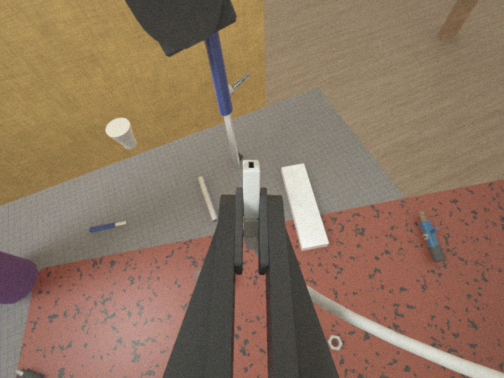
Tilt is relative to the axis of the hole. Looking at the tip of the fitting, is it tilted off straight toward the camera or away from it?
Away

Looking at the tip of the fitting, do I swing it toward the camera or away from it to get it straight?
Toward

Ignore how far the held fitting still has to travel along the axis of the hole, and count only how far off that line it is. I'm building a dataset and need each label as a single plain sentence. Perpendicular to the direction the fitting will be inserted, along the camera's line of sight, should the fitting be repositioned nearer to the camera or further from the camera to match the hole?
It should be repositioned further from the camera.

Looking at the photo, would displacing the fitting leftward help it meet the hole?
No

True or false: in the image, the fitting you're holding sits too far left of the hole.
True

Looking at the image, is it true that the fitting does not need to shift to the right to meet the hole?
No

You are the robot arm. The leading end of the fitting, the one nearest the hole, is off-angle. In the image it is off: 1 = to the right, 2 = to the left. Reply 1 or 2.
1

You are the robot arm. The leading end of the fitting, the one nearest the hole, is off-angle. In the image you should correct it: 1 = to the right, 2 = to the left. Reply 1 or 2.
2
